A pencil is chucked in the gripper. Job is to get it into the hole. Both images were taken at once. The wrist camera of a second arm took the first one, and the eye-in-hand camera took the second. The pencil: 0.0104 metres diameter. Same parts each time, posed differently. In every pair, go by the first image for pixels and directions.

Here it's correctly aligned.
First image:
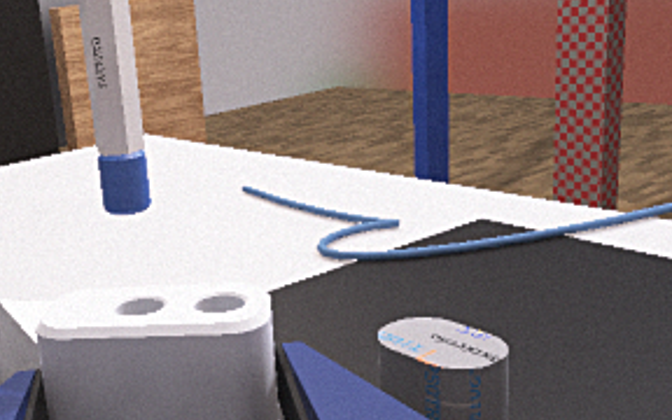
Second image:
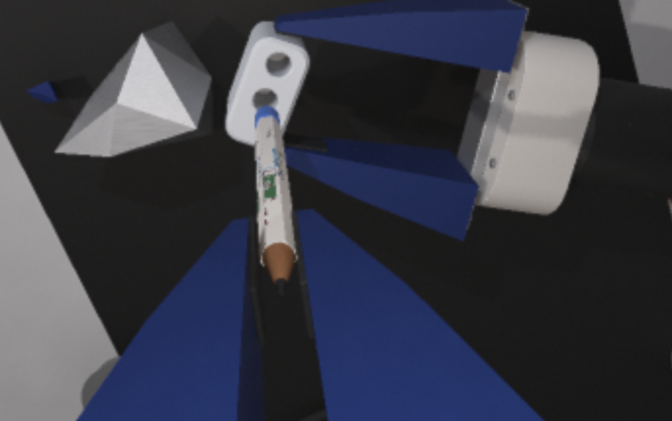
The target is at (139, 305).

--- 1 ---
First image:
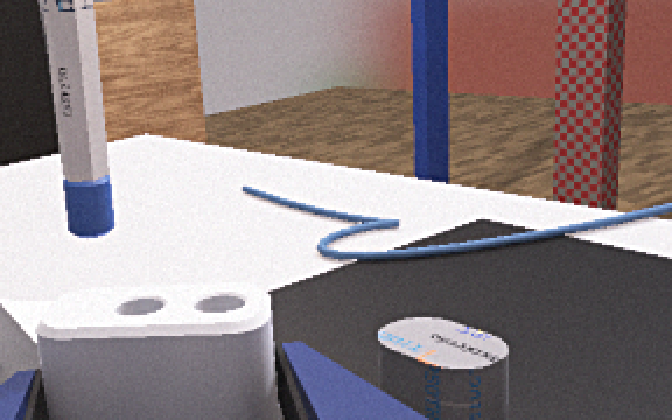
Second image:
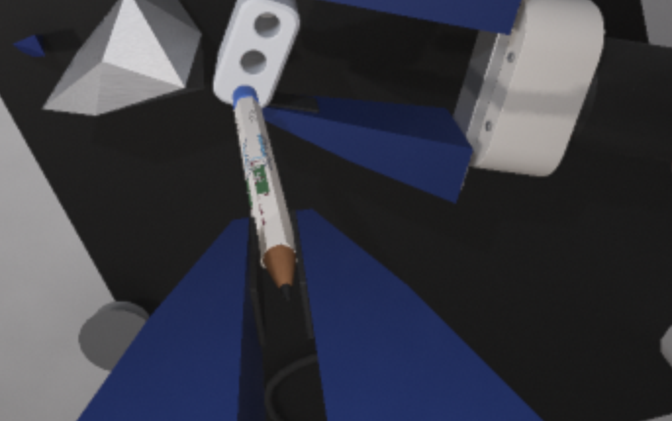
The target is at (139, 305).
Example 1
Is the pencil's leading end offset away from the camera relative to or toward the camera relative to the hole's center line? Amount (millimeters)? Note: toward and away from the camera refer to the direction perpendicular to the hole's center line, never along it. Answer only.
Away, 3.0 mm
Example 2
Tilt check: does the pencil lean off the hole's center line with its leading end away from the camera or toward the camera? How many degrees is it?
Away, 6°
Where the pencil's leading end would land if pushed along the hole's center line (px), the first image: (101, 305)

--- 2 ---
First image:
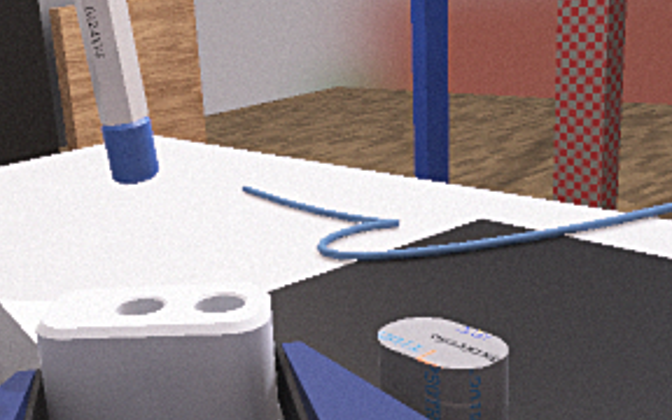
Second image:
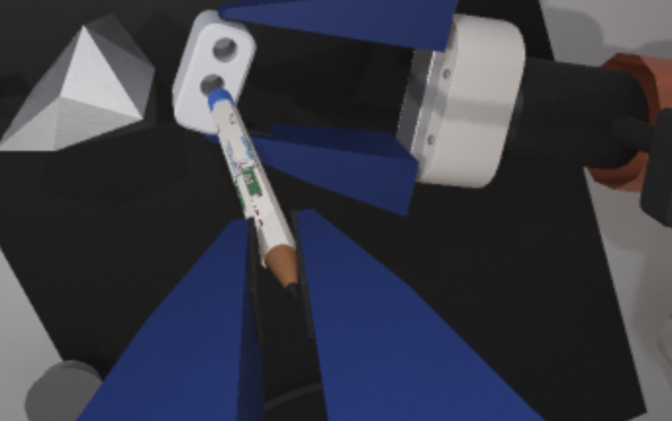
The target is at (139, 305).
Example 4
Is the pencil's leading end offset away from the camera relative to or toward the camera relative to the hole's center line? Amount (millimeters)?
0.0 mm
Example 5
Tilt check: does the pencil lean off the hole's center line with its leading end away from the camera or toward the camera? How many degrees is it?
Away, 4°
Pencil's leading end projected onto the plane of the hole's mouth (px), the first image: (151, 303)
